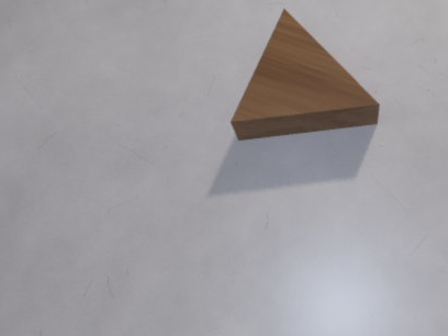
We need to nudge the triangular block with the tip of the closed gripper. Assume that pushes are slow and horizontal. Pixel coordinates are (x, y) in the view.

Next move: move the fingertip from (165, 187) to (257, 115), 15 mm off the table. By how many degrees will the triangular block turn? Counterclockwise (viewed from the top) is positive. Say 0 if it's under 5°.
0
